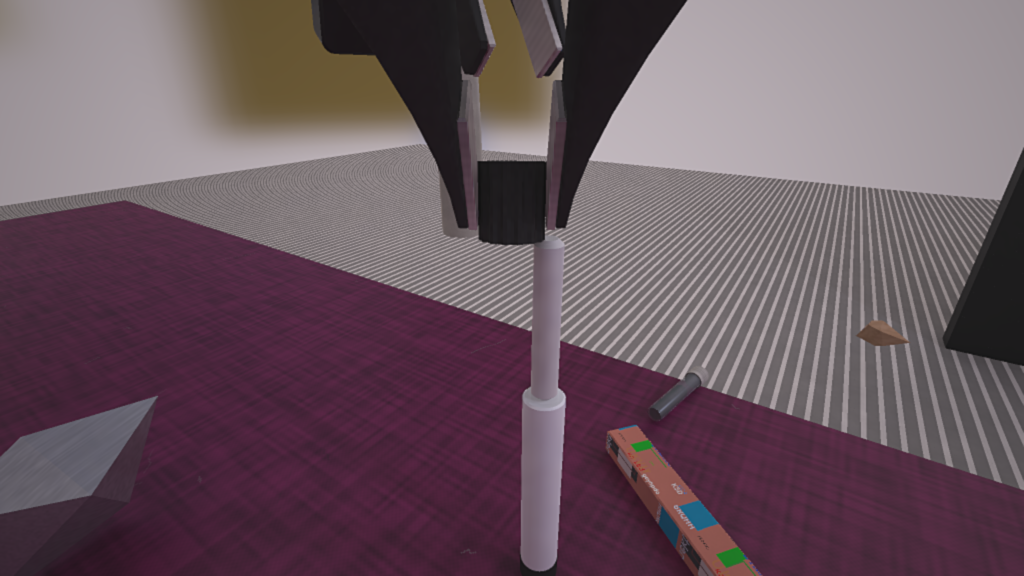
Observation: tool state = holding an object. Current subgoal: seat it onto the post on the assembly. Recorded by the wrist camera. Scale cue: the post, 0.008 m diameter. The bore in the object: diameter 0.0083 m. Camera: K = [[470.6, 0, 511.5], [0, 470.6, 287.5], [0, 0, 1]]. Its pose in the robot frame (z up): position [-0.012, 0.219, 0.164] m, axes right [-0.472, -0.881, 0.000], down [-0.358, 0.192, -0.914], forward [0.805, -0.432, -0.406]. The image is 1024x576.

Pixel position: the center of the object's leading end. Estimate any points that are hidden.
[511, 239]

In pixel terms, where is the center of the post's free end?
[549, 238]

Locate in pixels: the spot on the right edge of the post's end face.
[558, 238]

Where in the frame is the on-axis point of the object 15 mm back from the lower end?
[511, 176]

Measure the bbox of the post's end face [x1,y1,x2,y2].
[540, 235, 558, 241]

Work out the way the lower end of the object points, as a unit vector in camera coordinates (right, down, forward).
[0.00, 0.96, 0.28]

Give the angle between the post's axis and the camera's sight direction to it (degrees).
72°

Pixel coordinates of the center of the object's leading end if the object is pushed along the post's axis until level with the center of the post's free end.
[511, 244]

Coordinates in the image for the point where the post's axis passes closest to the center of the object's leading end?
[549, 233]

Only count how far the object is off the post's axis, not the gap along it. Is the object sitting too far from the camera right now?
No

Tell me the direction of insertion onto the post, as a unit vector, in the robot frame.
[0.00, 0.00, -1.00]

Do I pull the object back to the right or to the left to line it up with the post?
right

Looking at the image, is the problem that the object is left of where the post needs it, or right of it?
It's left of it.

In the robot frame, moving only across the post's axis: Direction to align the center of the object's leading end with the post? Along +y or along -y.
-y

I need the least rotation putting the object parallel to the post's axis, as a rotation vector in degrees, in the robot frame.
[-4, -7, 0]

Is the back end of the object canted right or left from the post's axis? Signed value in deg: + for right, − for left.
0

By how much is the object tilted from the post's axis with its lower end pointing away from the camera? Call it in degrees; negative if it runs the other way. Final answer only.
-8

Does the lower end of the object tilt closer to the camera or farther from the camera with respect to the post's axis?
Closer
